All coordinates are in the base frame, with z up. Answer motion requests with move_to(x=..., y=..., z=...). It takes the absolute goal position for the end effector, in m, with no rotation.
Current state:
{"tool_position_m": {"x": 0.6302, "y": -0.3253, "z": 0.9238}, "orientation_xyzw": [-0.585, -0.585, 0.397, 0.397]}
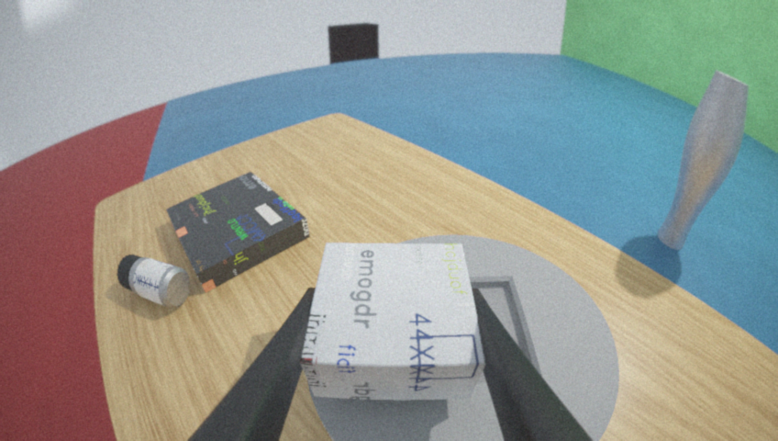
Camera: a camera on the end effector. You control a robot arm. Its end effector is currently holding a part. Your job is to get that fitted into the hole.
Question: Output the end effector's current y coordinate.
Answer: -0.3253 m
